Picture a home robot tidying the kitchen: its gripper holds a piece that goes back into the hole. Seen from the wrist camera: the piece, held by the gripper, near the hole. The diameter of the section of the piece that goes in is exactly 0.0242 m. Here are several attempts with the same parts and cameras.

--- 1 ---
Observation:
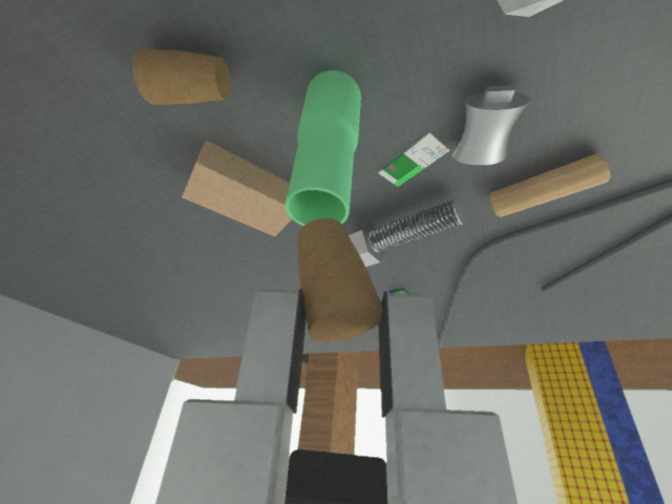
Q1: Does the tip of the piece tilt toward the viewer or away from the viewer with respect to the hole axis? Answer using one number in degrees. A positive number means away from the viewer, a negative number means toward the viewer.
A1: 7

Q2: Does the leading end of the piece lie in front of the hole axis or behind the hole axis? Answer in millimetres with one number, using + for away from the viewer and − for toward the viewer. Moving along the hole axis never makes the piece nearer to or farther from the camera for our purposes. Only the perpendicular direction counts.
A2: -3
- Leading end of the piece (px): [320, 234]
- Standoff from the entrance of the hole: 15 mm

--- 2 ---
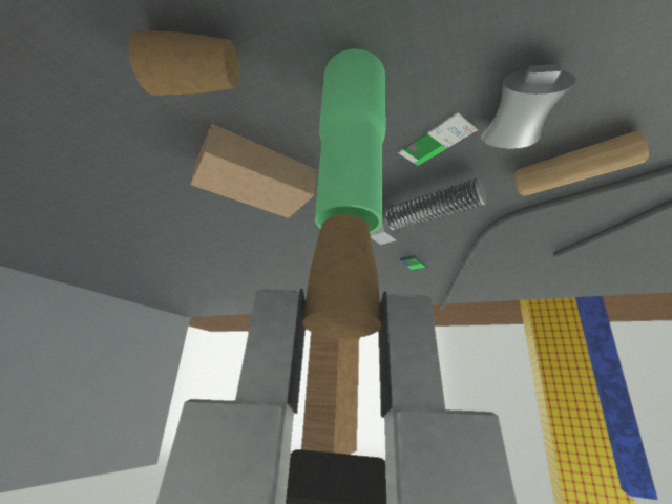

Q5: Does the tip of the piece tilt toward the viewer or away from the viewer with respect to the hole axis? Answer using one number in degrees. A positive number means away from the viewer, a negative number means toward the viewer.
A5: 11

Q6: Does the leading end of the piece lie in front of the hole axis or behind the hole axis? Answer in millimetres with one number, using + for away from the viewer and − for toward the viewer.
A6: -3
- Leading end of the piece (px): [345, 230]
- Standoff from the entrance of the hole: 5 mm

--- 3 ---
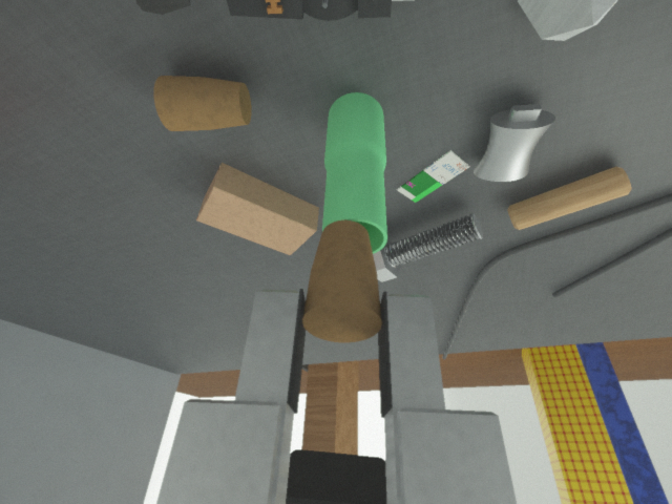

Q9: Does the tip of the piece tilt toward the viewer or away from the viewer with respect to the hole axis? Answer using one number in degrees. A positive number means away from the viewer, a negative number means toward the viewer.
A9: 8

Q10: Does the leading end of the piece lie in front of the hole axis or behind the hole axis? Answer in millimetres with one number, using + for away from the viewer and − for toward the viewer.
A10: -5
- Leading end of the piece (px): [345, 237]
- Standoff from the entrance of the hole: 2 mm

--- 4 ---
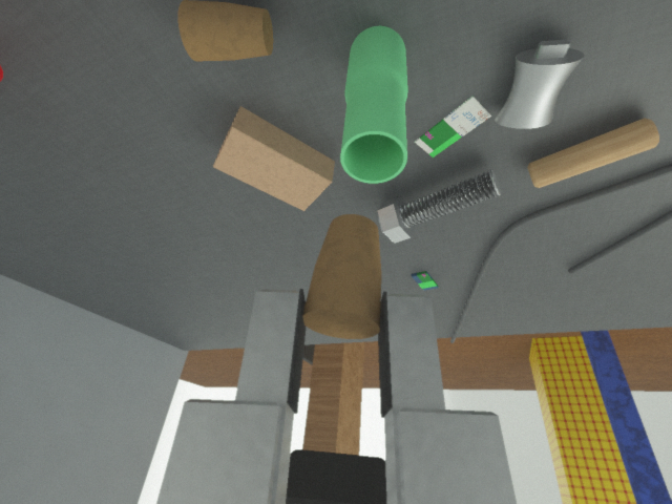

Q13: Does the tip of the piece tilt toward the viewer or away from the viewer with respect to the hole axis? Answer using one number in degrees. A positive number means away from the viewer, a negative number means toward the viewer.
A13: -1

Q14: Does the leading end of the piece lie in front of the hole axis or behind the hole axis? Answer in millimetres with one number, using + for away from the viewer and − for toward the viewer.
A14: 10
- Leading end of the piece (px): [353, 229]
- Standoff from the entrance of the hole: 29 mm

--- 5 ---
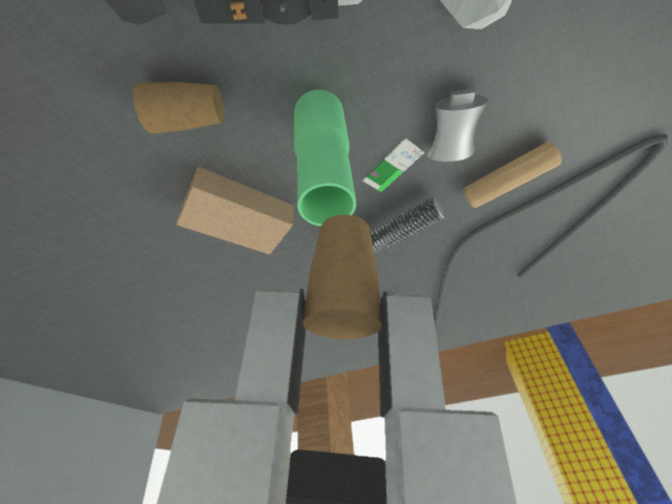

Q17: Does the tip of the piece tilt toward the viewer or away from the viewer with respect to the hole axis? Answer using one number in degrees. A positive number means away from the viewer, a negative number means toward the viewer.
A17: -4

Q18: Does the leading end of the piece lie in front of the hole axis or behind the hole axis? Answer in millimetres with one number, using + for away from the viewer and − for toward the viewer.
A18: -11
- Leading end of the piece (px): [345, 230]
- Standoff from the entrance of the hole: 26 mm

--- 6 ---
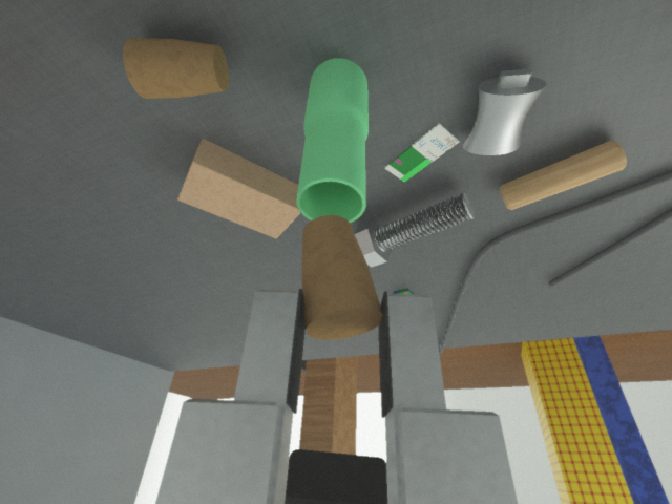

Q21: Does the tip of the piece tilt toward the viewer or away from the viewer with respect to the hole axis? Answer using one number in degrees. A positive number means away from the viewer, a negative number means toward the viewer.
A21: 1

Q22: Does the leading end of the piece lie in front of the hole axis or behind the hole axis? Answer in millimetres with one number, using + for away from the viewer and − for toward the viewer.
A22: 5
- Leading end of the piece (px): [326, 231]
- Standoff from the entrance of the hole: 9 mm

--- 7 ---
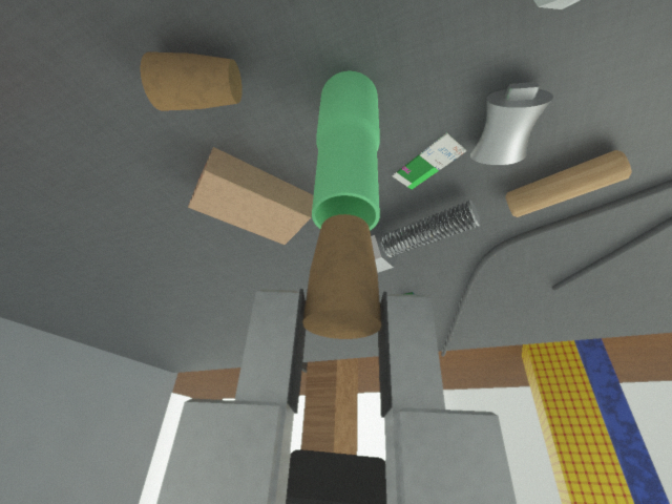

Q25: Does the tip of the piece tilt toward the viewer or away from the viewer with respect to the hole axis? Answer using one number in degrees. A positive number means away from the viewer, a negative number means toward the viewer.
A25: 0

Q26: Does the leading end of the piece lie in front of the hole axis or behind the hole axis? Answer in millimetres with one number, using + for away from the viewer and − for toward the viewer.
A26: 0
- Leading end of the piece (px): [345, 230]
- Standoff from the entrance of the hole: 7 mm
